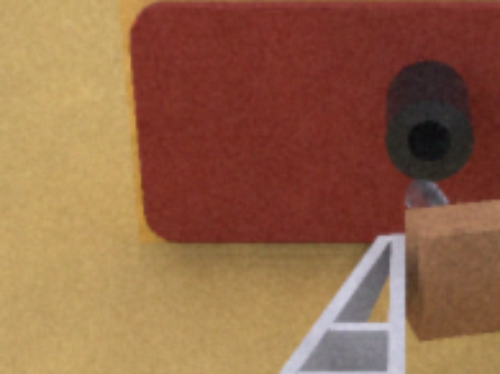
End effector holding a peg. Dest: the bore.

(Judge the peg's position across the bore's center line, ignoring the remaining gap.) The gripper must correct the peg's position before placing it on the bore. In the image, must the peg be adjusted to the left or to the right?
To the right
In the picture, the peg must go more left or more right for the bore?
More right
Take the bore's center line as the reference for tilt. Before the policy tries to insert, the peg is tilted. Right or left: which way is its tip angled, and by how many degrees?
Left, 14 degrees
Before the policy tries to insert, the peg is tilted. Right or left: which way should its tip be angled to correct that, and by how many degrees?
Right, 14 degrees
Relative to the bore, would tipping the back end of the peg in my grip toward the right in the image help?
No
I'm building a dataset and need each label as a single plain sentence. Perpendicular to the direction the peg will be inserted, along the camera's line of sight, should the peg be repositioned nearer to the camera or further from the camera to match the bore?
It should be repositioned nearer to the camera.
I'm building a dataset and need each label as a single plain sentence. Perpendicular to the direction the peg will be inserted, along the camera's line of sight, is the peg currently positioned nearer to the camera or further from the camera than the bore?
It is positioned further from the camera.
